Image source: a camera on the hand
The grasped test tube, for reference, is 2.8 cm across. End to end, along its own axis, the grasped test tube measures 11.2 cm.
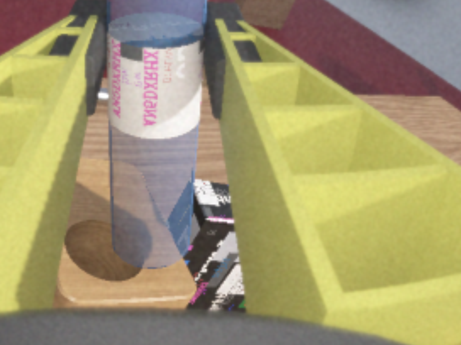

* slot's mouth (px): [104, 249]
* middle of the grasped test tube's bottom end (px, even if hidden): [150, 242]
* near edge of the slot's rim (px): [89, 274]
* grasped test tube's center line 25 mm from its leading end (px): [151, 191]
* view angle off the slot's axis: 46 degrees
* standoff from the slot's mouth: 0.5 cm
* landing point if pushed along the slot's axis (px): [146, 250]
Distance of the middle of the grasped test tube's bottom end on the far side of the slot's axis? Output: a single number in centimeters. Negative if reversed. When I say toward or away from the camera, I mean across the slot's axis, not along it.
1.0
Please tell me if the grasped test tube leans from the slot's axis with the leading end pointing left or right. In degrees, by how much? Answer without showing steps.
19 degrees right
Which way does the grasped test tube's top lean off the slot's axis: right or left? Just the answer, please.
left
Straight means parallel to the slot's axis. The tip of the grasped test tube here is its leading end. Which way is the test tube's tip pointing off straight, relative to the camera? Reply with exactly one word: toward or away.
away
